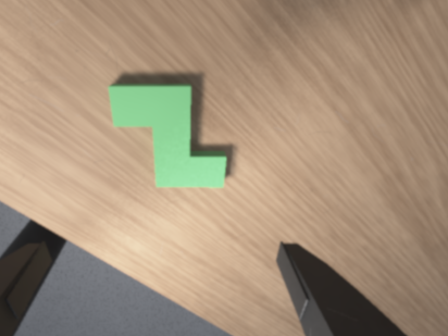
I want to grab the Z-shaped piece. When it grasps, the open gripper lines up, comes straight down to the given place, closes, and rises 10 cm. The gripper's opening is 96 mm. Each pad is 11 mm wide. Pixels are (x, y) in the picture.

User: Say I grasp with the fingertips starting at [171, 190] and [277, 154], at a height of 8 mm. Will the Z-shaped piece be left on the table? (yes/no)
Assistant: yes
